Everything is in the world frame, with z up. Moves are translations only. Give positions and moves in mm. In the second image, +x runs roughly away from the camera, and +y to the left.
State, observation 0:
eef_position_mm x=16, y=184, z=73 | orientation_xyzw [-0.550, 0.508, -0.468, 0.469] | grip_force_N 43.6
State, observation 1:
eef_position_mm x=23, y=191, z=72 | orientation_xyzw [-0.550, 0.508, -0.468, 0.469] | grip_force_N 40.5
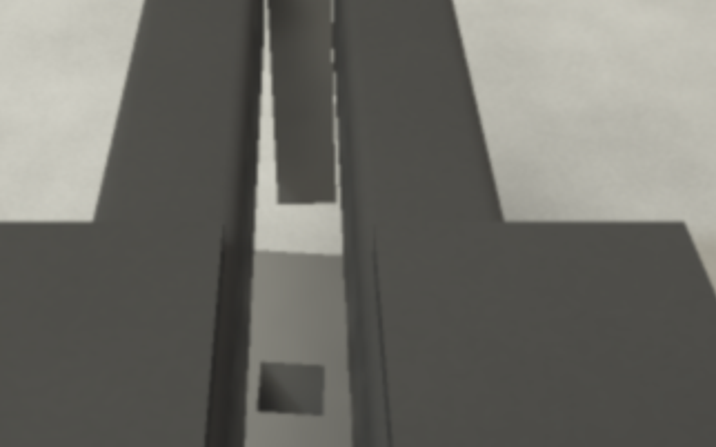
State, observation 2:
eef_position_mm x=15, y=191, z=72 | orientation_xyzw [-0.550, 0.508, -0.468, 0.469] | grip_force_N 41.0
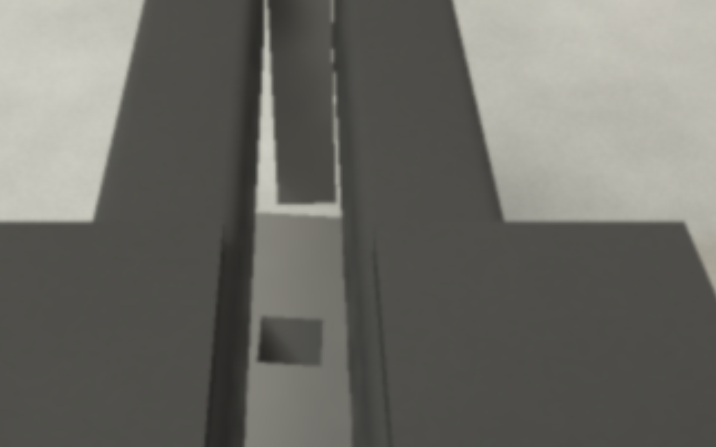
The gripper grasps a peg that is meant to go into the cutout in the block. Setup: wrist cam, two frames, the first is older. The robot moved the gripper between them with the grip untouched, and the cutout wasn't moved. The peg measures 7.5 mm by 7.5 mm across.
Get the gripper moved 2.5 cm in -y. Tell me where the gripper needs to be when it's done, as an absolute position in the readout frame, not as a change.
x=15, y=166, z=72
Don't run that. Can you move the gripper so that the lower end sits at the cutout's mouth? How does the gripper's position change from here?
x=-3, y=1, z=-24
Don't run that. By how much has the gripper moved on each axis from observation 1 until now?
x=-8, y=0, z=0
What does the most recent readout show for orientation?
[-0.550, 0.508, -0.468, 0.469]
